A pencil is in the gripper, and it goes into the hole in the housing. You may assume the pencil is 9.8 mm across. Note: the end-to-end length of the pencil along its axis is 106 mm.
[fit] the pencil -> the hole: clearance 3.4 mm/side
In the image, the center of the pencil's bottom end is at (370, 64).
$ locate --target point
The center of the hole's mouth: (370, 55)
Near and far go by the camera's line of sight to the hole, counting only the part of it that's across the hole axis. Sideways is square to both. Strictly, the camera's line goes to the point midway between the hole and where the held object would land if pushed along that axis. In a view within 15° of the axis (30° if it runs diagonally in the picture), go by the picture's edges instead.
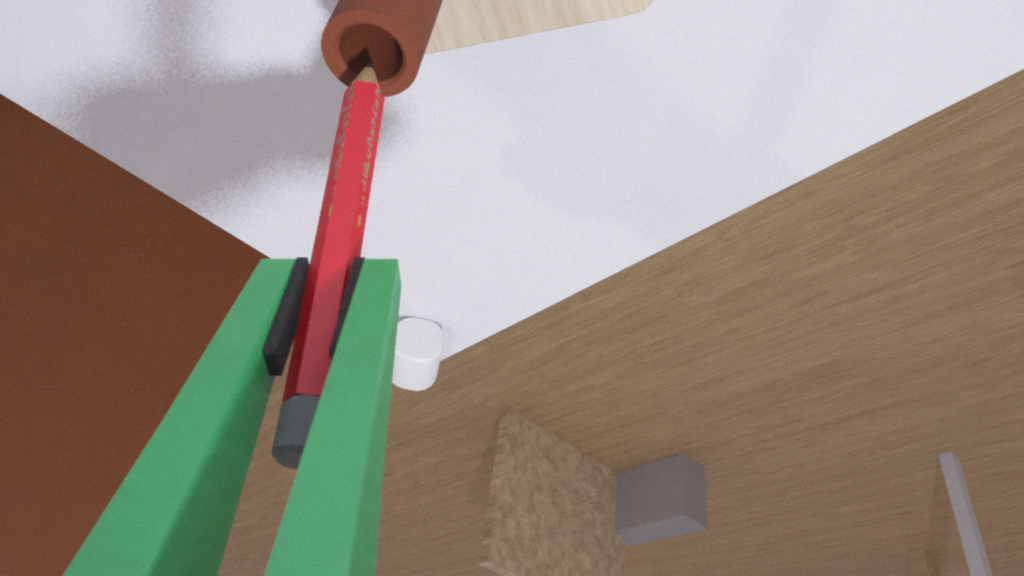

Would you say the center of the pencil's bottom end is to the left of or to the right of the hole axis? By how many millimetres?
1 mm right

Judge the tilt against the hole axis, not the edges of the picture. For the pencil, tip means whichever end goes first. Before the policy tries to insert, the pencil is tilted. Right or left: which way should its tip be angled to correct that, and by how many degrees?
Right, 8 degrees

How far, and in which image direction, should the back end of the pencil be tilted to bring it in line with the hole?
8° to the left

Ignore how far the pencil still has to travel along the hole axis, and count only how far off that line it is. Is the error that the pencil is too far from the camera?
Yes

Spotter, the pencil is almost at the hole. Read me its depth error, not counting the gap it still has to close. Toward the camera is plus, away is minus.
-1 mm

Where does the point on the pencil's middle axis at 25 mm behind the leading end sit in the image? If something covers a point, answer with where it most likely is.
(358, 132)

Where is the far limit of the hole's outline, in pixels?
(360, 79)

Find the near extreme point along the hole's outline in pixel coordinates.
(380, 30)

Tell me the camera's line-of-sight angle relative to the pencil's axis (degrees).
39

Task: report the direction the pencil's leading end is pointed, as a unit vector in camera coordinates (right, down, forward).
[0.00, -0.82, 0.58]

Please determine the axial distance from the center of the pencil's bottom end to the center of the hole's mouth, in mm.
1

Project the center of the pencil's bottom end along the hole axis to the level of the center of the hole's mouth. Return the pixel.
(371, 61)

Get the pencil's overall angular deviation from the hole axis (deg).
8
